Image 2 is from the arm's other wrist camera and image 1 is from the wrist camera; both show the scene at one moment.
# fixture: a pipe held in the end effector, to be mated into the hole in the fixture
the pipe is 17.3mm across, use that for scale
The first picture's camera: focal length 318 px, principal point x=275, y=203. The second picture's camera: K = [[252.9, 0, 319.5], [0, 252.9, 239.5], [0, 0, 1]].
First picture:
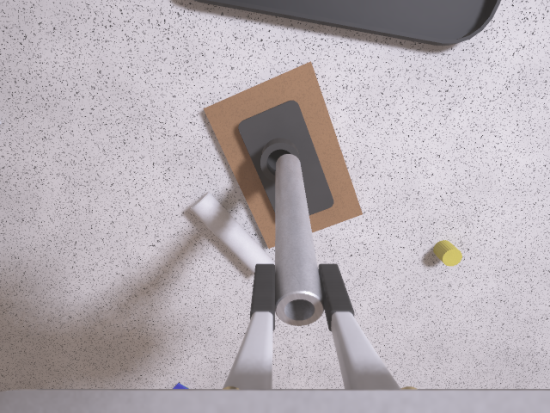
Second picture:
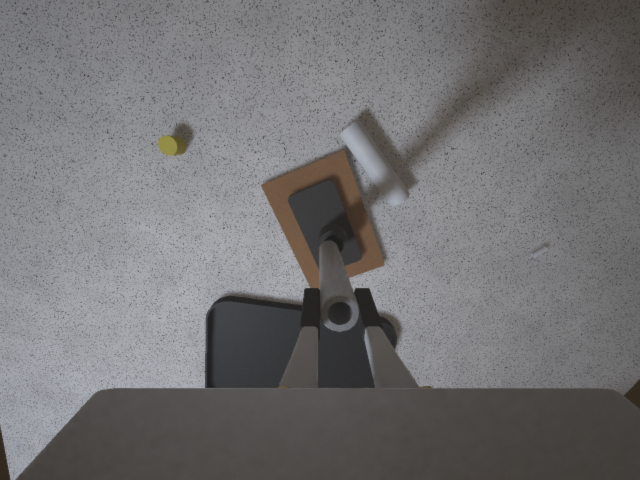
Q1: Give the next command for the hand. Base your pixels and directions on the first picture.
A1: Swing the pipe's back end 10° toward the top of the picture, pivoting on its tip. Move the pipe 5.1 mm left. Then guide it straight in.
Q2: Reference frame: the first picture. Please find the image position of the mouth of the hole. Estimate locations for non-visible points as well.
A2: x=280, y=163
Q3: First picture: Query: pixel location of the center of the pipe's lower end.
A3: x=288, y=165
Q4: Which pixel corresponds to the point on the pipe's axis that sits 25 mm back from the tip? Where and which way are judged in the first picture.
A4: x=289, y=181
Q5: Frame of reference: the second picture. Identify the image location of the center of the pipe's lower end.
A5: x=328, y=249
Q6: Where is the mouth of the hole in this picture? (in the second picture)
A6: x=333, y=245
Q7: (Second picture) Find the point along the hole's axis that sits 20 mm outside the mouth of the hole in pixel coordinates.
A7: x=334, y=253
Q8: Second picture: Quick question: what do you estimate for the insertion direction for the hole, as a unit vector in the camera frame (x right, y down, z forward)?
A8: [0.00, -0.34, 0.94]
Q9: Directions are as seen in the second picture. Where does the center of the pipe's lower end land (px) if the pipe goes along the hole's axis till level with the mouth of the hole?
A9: x=328, y=245
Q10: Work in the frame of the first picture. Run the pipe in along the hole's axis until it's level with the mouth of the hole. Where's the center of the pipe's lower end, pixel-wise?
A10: x=287, y=162
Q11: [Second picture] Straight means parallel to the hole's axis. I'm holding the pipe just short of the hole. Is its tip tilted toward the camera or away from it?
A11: Away from the camera.
